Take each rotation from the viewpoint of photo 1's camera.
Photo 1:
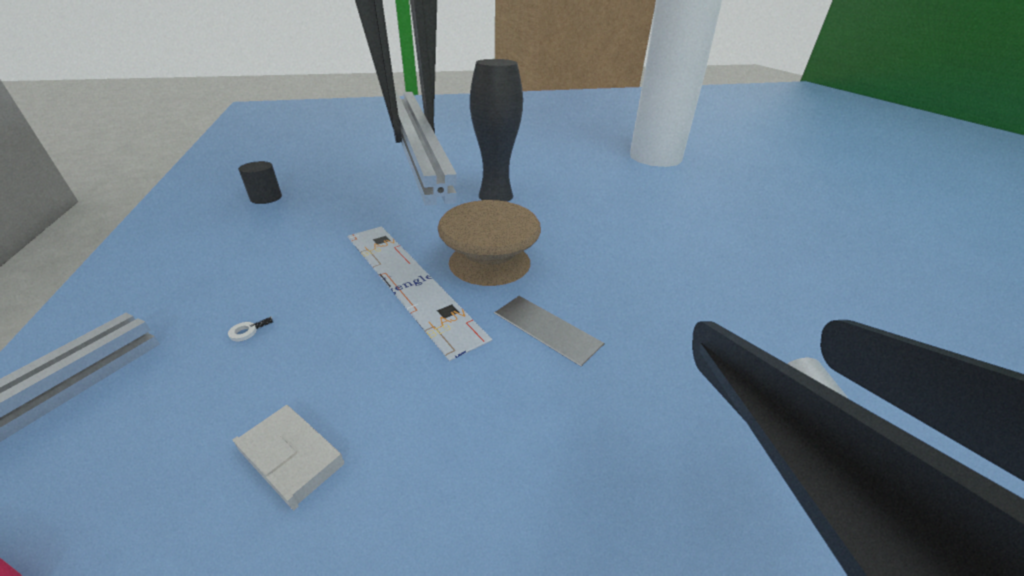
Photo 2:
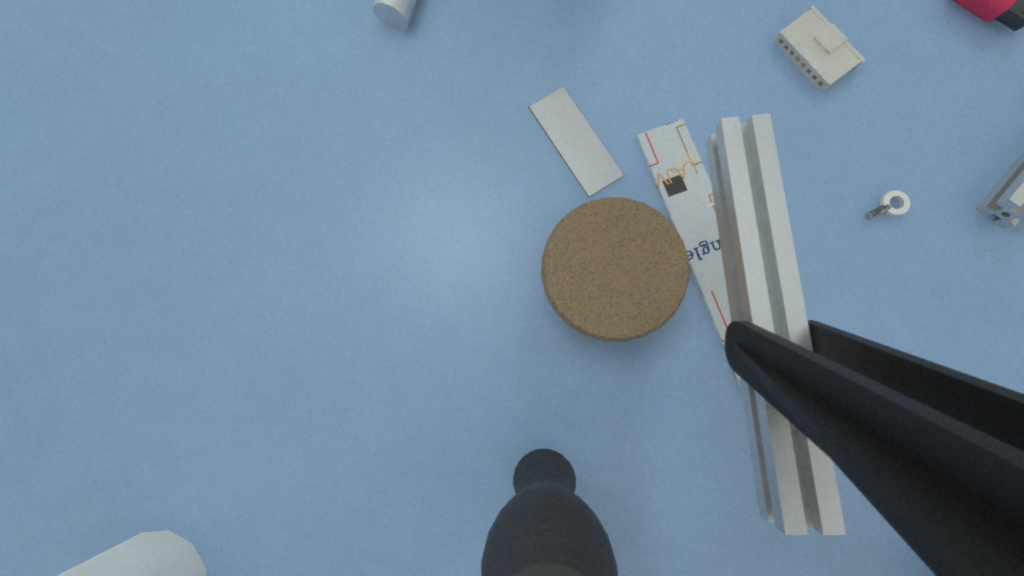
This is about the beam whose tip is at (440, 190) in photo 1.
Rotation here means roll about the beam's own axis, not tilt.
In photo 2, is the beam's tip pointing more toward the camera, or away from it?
Away
